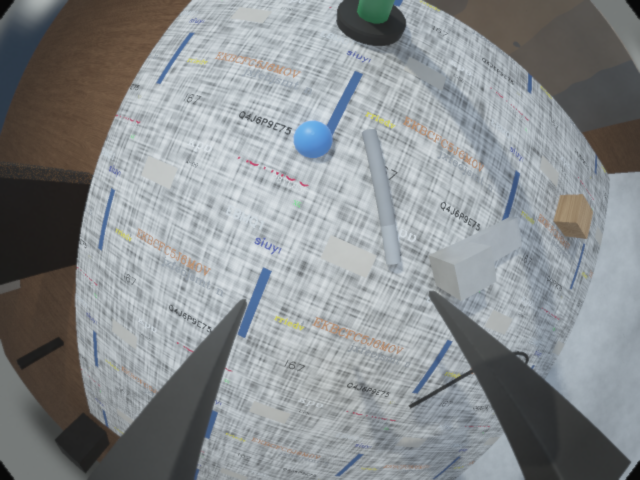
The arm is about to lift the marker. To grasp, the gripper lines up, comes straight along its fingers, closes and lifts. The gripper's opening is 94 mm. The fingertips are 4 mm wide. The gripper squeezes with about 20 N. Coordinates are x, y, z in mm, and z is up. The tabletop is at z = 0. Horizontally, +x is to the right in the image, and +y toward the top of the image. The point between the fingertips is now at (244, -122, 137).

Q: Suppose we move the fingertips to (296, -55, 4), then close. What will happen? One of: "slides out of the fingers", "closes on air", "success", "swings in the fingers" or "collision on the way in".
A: success
